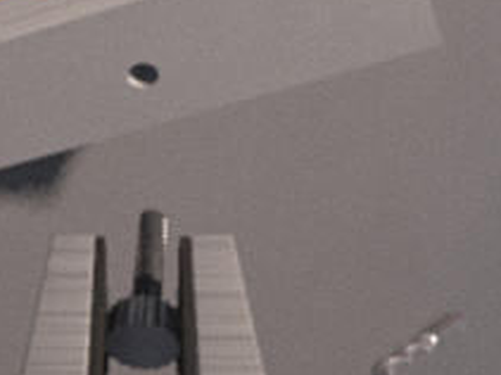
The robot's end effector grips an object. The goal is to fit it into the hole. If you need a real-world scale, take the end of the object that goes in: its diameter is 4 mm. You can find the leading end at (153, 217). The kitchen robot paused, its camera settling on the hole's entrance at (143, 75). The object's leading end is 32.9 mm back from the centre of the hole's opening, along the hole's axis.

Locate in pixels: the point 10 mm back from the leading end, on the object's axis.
(148, 278)

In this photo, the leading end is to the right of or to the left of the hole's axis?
right

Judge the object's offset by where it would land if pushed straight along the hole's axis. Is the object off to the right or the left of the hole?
It's off to the right.

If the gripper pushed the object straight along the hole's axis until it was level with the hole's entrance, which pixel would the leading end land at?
(151, 60)

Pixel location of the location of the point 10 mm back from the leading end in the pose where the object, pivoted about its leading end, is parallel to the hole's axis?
(154, 279)

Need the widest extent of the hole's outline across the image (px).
31

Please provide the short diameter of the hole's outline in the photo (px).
24

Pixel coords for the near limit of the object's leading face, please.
(153, 207)

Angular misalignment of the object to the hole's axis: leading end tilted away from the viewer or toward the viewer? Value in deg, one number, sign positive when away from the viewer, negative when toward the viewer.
0.1

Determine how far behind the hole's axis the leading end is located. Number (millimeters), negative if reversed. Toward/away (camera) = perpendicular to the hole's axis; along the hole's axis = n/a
-3.3

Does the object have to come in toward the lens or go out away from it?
out

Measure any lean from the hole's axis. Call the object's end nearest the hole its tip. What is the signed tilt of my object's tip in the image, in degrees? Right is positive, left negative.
4.7°

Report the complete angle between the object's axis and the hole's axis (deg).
4.7
